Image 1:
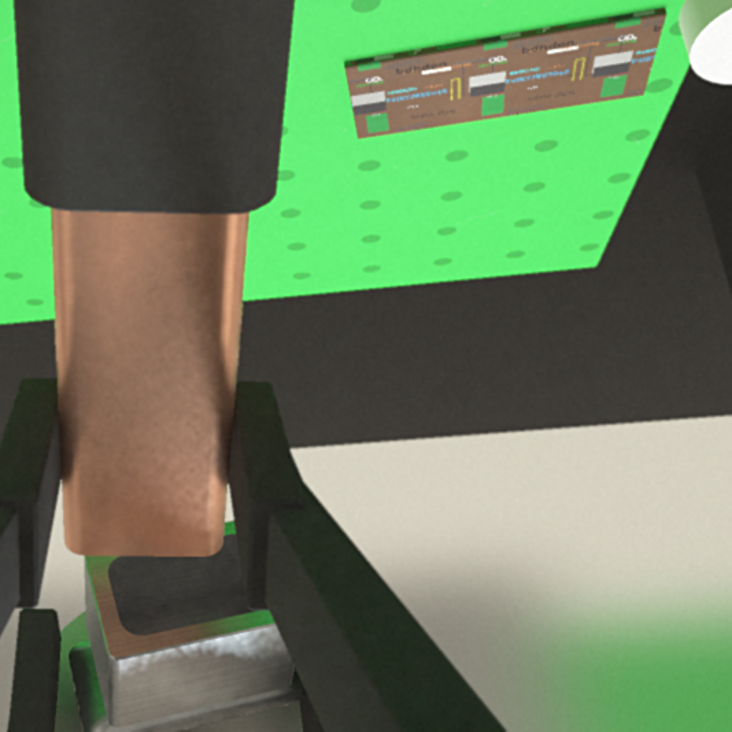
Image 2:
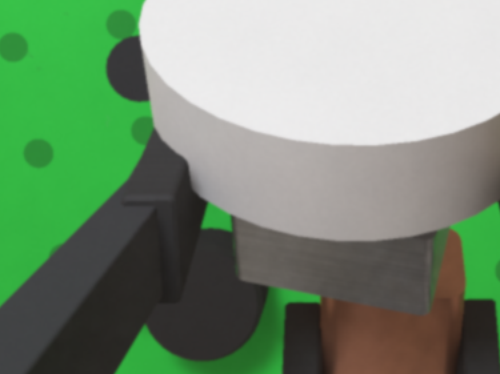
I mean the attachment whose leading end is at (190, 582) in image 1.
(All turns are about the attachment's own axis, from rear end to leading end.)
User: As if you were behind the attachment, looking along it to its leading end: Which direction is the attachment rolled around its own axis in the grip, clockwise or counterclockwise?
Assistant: clockwise

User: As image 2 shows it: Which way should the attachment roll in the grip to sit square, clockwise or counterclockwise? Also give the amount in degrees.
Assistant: counterclockwise, 14.5°
